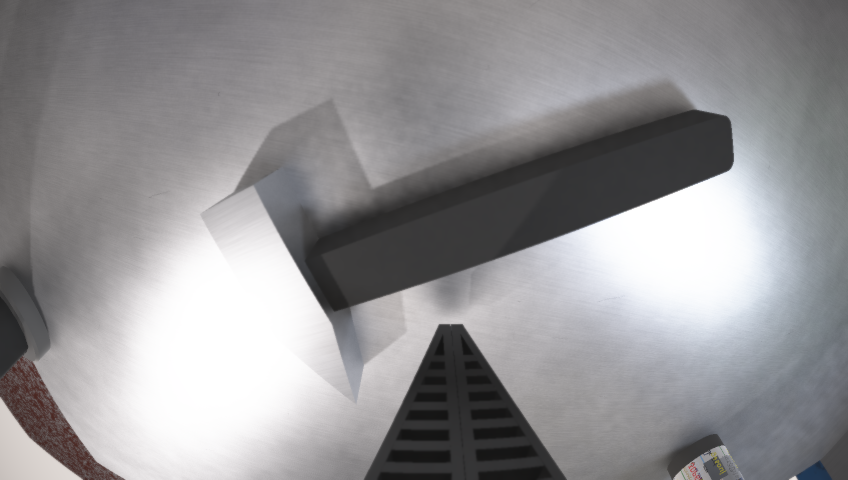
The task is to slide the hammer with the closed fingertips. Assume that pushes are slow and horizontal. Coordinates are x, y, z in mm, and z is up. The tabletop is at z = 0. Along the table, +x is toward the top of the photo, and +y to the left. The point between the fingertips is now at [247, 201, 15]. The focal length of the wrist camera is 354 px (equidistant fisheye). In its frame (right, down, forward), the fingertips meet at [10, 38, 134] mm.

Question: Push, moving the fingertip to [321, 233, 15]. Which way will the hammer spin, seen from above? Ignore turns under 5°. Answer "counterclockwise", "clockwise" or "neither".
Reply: counterclockwise

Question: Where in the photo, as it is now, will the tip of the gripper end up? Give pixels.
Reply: [352, 143]
